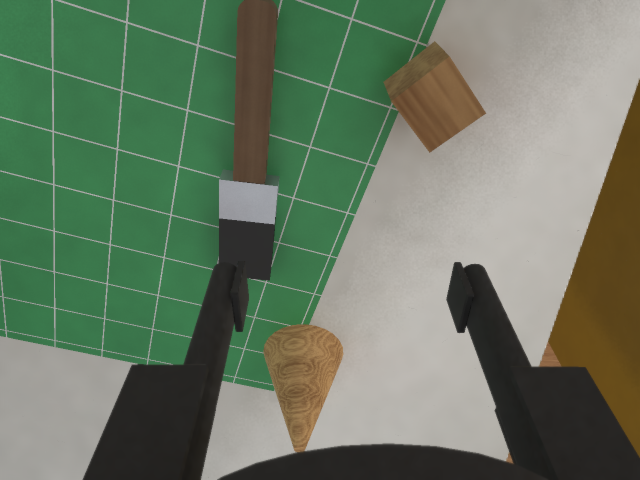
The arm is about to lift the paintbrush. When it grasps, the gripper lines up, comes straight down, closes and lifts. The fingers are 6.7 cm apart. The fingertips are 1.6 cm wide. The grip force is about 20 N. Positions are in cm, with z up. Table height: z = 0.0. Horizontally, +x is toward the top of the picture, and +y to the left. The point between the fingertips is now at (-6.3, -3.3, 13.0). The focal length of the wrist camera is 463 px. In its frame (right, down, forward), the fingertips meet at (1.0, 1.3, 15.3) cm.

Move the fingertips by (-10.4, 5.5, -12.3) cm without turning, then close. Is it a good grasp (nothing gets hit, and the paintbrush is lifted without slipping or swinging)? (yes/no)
no
